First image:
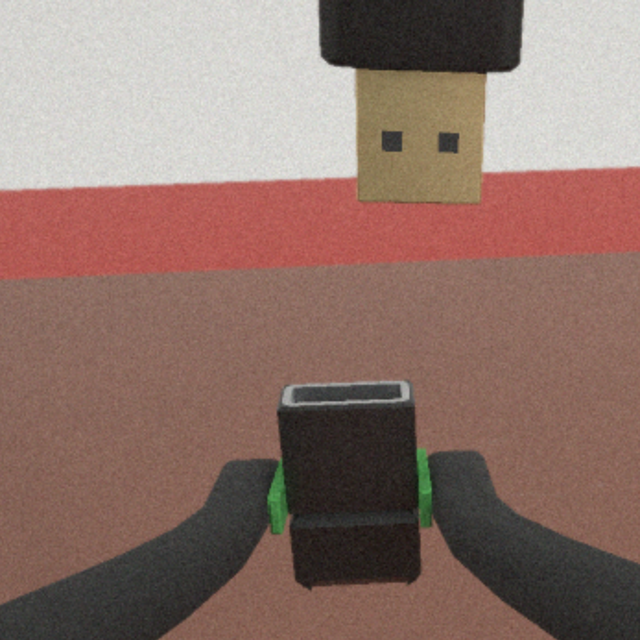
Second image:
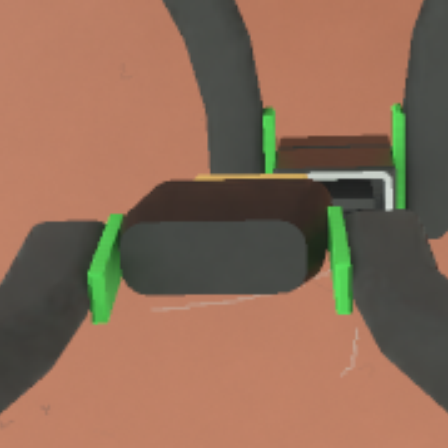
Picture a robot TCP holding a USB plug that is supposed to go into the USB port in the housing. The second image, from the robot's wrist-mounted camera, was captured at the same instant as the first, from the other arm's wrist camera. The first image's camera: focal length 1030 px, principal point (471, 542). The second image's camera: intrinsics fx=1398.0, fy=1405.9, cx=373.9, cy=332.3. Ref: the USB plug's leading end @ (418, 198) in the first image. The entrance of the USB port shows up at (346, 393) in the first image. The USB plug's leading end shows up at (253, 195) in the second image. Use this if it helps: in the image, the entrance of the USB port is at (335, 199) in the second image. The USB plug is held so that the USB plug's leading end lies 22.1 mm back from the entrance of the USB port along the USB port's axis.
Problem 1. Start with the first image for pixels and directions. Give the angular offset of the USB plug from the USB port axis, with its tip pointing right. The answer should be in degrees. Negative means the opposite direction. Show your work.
Tip at (418, 198)
10 mm back along its center line: (420, 88)
If it were straight, that would be at (414, 87)
The difference has a component of 5.0 px right
At about 10.67 px/mm, that's 5.0 / 10.67 = 0.5 mm
Its rear end leans asin(0.5 / 10) = 3° that way, so its tip points left
Final answer: -3
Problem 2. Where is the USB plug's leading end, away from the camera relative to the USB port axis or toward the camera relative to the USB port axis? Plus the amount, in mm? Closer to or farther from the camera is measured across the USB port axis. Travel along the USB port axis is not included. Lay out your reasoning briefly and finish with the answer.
The first image: tip at (418, 198), USB port at (346, 393)
The second image: tip at (253, 195), USB port at (335, 199)
Let g be the gap along the axis, d the offset away from the first image's camera, and s the offset to the right in the first image
s ≈ 8.6 mm
In the first image it looks 18.5 mm out along the axis: 0.94 g + 0.35 d - 0.01 s = 18.5
In the second image it looks -0.5 mm out along the axis: 0.22 g + 0.98 d + 0.03 s = -0.5
Solving: g = 21.9 mm, d = -5.7 mm
Final answer: toward, 5.7 mm
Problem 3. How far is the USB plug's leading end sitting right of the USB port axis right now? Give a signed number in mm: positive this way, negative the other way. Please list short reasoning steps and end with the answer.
Tip at (418, 198), USB port at (346, 393)
Gap along the axis ≈ 22.1 mm
Pushed straight in, it lands at (425, 408)
Its miss has a component of 78.0 px right
Scale that way ≈ 9.03 px/mm
Offset = 78.0 / 9.03 = 8.6 mm
Final answer: 8.6
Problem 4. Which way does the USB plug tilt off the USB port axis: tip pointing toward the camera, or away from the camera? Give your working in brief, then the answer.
If it were straight, the USB plug would be seen about 79° from end-on
It's seen about 76° from end-on
Its rear end leans 79 - 76 = 3° toward the camera, so its tip points away from the camera
Final answer: away
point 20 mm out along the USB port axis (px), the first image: (333, 210)
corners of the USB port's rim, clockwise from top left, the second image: (284, 180), (385, 178), (385, 217), (285, 219)
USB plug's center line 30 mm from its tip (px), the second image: (217, 251)
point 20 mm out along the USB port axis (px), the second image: (335, 239)
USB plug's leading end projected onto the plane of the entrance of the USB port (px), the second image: (263, 155)
